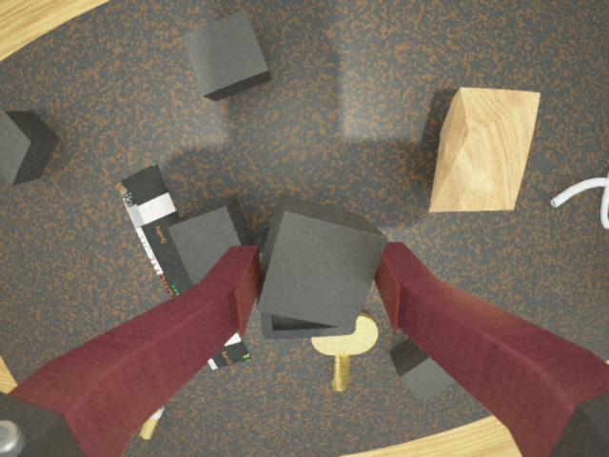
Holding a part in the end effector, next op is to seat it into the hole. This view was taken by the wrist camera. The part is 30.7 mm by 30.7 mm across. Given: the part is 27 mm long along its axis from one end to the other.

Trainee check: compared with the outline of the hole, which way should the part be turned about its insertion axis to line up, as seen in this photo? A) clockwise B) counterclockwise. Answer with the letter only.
B
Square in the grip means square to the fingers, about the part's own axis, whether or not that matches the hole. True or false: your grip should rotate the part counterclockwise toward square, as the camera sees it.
True
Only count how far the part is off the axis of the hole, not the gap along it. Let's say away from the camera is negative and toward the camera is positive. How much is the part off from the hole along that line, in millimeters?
+32 mm
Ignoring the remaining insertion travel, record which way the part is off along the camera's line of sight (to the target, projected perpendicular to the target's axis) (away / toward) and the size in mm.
Toward, 32 mm
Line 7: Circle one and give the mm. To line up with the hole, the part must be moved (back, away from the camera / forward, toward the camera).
Back, away from the camera, 32 mm
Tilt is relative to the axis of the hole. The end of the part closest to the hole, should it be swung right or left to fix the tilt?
It should be swung right.
